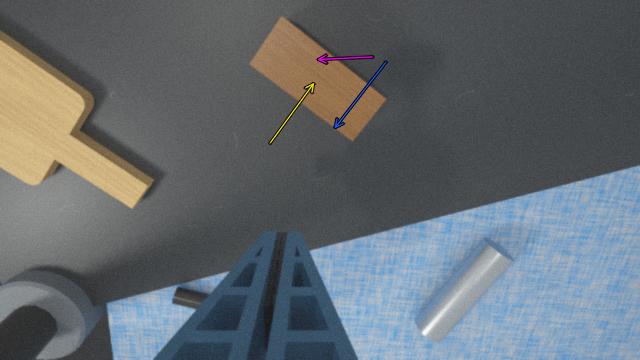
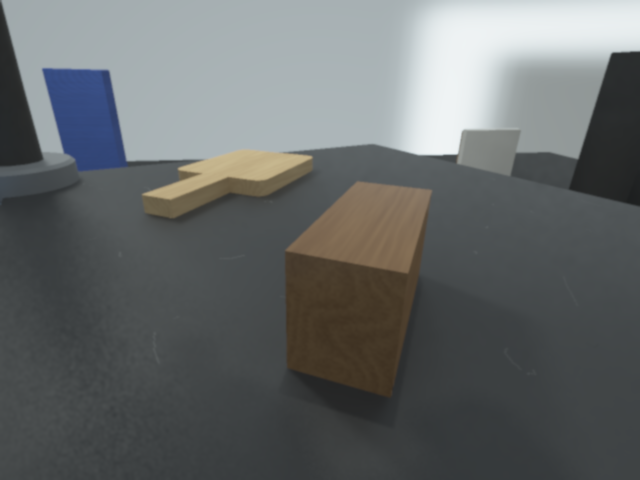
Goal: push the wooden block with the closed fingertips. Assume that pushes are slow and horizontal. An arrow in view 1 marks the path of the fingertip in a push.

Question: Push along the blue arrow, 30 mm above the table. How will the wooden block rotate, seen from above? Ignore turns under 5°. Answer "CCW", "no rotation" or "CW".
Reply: CW
